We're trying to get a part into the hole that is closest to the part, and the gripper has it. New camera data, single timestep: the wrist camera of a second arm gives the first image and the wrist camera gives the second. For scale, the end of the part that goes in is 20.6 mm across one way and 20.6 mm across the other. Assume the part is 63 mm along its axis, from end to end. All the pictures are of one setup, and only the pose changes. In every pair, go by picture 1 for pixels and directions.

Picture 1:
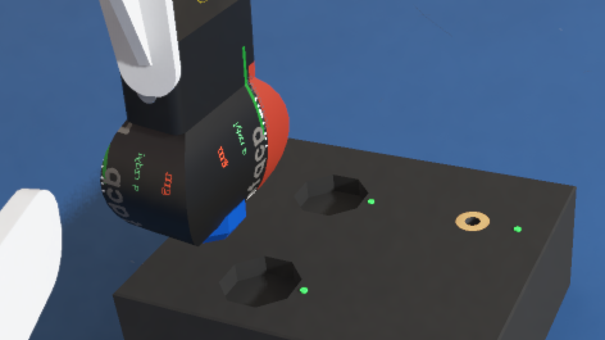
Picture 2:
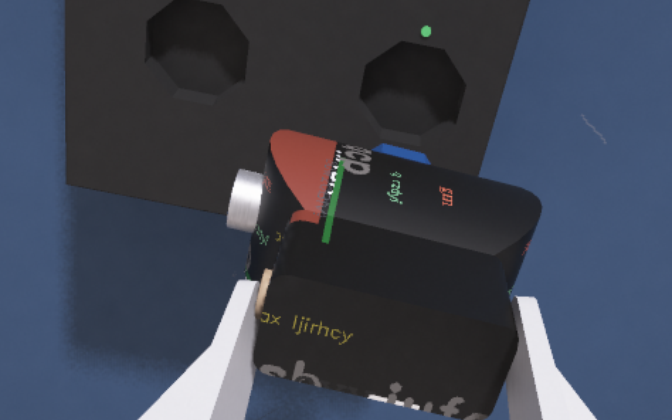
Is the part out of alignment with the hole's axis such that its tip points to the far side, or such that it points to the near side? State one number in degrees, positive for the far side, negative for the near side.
2

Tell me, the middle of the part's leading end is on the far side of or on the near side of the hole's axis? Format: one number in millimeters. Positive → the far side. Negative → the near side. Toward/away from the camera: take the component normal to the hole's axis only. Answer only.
9.5

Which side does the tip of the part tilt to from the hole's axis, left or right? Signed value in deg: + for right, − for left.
-4
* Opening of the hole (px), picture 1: [260, 280]
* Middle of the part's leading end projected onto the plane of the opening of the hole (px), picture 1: [215, 268]
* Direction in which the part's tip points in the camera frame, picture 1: [0.00, 0.79, 0.61]

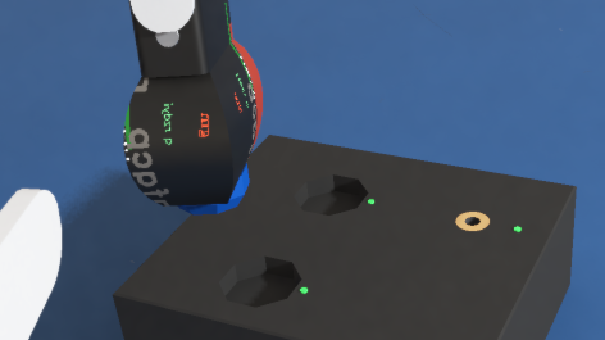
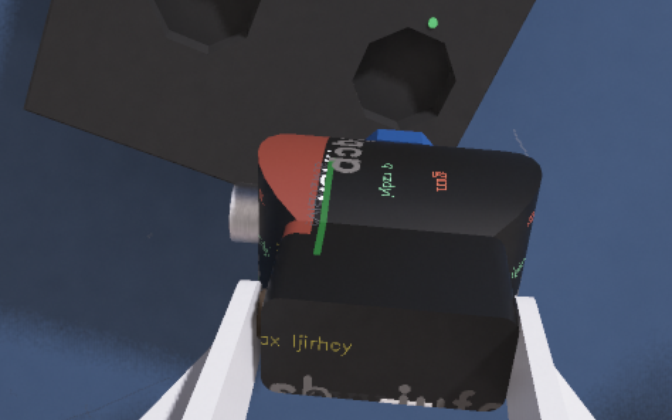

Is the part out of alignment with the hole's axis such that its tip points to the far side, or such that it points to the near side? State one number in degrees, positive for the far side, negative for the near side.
-10

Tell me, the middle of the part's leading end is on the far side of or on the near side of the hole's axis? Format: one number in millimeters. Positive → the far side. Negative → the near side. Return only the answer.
7.2

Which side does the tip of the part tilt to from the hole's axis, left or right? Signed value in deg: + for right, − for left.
-2
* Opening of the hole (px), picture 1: [260, 280]
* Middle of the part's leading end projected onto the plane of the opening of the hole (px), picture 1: [223, 271]
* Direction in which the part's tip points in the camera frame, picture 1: [0.08, 0.90, 0.43]

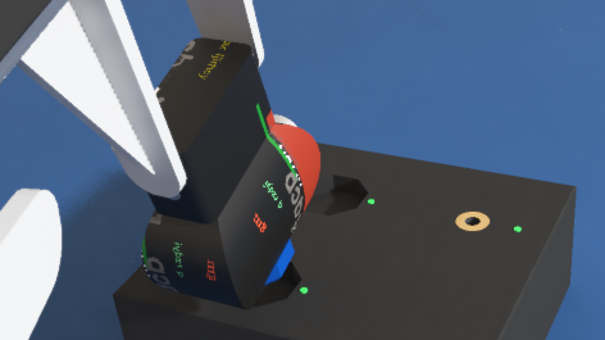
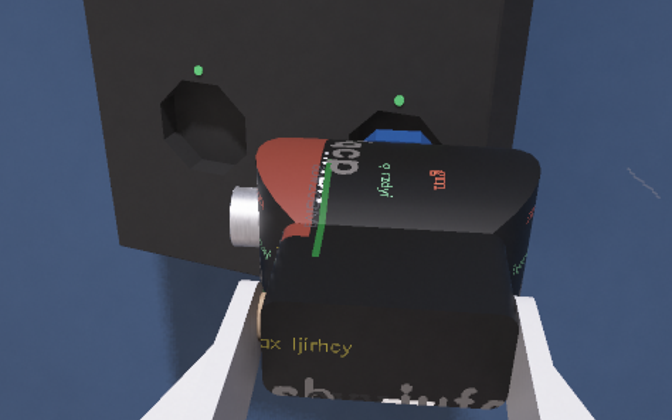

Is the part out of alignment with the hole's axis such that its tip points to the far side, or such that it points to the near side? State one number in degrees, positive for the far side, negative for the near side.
14

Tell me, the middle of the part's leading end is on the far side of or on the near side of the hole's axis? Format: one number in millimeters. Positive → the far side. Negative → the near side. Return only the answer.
-2.8

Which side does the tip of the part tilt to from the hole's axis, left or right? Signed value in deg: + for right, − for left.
8
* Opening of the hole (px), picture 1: [260, 280]
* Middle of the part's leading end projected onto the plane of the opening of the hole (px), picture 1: [260, 286]
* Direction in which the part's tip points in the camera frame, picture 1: [0.18, 0.62, 0.77]

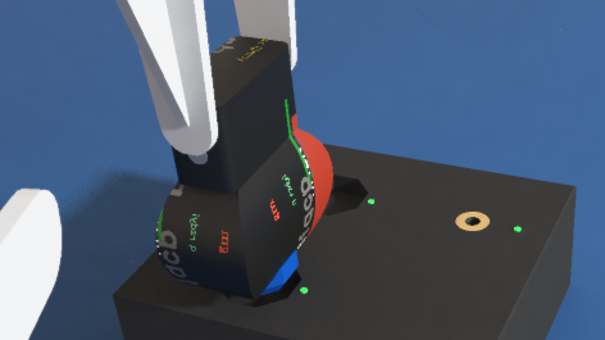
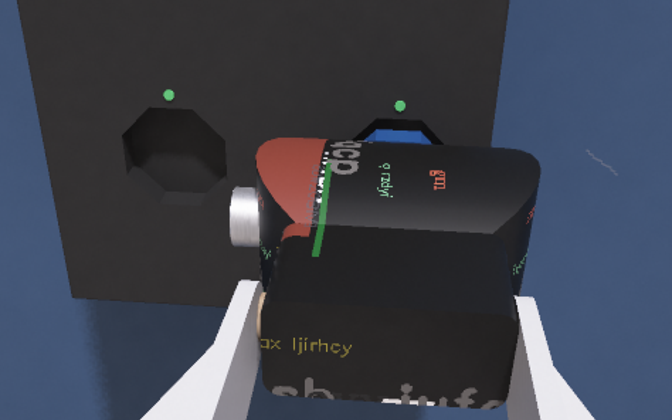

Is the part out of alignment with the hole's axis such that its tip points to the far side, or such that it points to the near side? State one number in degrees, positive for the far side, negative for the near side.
0

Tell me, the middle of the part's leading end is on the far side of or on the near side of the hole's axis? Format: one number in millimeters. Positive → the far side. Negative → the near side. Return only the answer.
0.0

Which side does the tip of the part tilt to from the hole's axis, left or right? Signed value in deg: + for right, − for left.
0
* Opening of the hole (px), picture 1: [260, 280]
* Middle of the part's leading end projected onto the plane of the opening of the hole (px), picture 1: [260, 280]
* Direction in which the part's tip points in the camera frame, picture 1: [0.08, 0.81, 0.59]

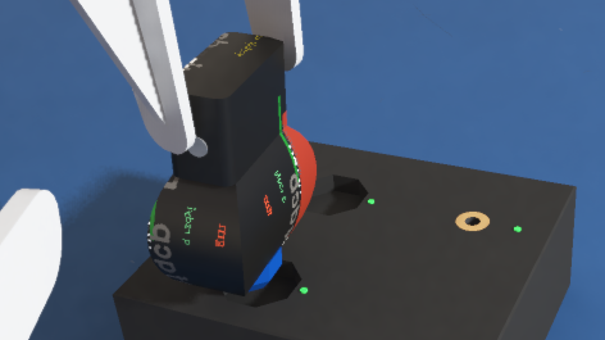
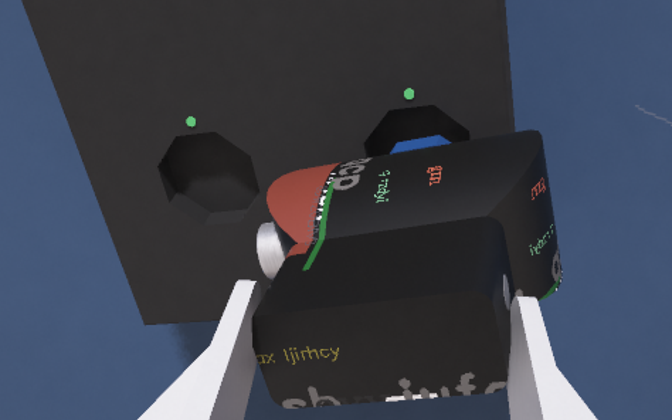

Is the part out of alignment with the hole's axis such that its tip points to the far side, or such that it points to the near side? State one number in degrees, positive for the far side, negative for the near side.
0

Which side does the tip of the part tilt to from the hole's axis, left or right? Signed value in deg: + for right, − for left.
-4
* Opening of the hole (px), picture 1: [260, 280]
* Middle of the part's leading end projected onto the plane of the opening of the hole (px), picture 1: [243, 282]
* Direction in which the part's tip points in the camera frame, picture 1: [0.01, 0.82, 0.57]

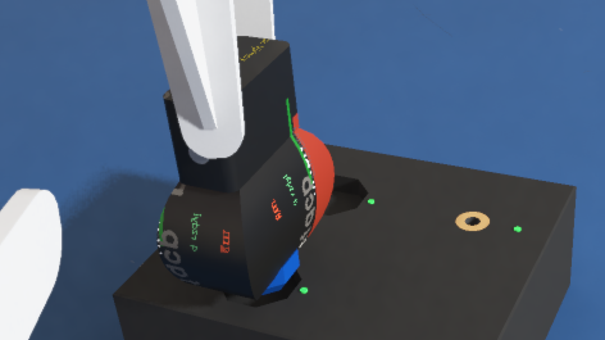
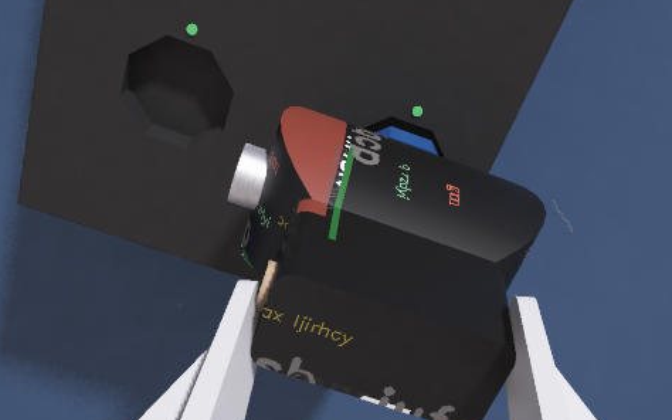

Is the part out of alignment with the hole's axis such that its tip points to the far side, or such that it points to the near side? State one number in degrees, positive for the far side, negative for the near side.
0

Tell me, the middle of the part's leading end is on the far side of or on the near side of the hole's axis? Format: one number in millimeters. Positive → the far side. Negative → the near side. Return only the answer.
-0.1

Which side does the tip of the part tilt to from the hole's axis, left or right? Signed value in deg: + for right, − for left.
0
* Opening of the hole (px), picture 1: [260, 280]
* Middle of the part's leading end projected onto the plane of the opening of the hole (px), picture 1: [261, 281]
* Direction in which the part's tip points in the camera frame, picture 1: [0.08, 0.81, 0.59]
